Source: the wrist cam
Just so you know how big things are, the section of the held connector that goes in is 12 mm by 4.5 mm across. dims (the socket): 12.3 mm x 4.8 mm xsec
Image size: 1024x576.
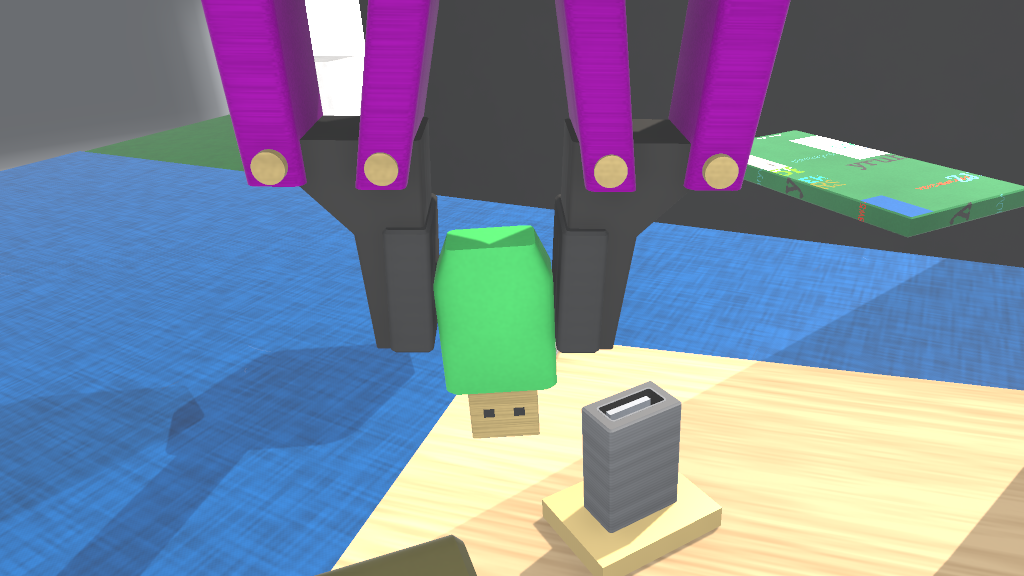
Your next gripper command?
Tilt the held connector's top 4.0° farther from the camera, pivoting on its tip. Roll it 28.1° counterclockwise, as seen from its top. Move the held connector 23.4 mm right and 9.2 mm farther from the camera. Then guide it straight in.
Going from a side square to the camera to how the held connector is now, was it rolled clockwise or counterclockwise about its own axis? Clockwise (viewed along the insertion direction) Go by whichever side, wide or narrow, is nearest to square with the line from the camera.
clockwise
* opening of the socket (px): (631, 404)
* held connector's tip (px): (506, 429)
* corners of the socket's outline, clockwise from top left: (597, 408), (649, 388), (665, 399), (612, 421)
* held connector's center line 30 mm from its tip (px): (494, 284)
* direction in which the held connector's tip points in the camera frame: [0.06, 0.87, 0.48]
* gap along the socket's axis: 1.4 mm
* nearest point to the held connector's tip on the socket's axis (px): (631, 398)
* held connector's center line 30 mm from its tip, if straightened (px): (494, 278)
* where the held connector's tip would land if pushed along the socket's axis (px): (506, 435)
